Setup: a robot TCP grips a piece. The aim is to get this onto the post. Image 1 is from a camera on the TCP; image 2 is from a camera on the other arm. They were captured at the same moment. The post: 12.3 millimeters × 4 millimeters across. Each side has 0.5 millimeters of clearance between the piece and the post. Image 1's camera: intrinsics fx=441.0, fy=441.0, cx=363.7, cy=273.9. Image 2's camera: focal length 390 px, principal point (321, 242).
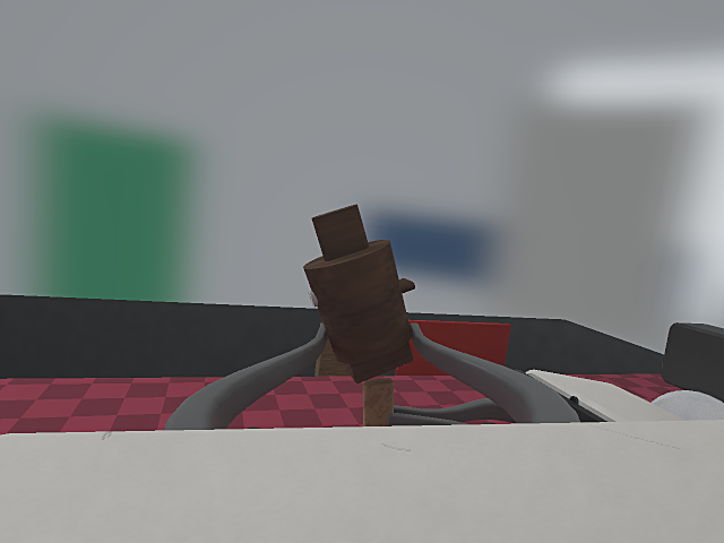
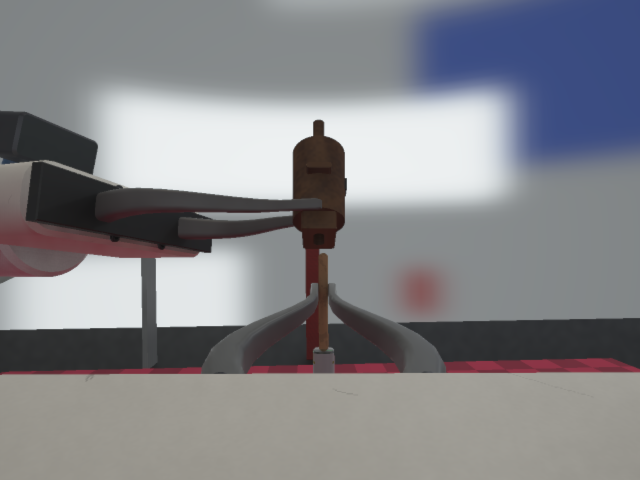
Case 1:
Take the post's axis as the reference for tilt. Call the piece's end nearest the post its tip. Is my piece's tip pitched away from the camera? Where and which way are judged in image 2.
No.
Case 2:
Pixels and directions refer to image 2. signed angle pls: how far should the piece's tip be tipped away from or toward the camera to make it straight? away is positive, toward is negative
+15.2°
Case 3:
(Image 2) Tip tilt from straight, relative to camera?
15.2° toward the camera.
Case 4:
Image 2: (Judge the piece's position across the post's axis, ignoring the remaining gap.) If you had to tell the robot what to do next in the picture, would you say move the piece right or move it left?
I'd say move it right.
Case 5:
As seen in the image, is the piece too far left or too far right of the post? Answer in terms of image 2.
Too far left
